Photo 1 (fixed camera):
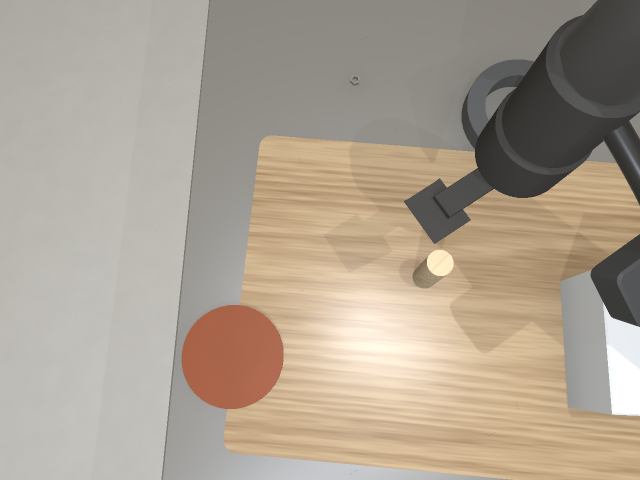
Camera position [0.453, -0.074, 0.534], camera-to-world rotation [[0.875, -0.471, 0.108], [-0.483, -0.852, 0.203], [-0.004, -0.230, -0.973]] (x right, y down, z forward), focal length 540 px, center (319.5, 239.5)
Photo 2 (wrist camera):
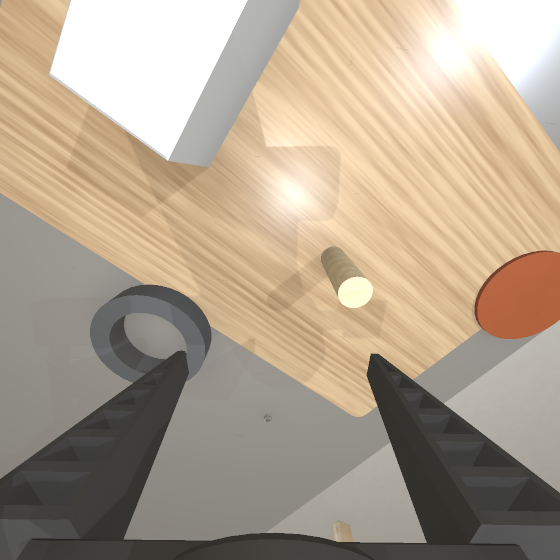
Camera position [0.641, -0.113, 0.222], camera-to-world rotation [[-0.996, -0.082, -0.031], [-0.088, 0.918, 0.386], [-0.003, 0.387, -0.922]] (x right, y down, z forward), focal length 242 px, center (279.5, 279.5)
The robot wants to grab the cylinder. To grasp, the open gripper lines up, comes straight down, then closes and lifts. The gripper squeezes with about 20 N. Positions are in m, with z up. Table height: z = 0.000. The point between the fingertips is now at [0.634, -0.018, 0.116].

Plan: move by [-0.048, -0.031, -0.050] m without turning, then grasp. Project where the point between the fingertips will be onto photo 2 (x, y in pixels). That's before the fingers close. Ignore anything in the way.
[350, 283]

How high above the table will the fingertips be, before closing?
0.065 m

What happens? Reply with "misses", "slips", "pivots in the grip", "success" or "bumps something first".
success
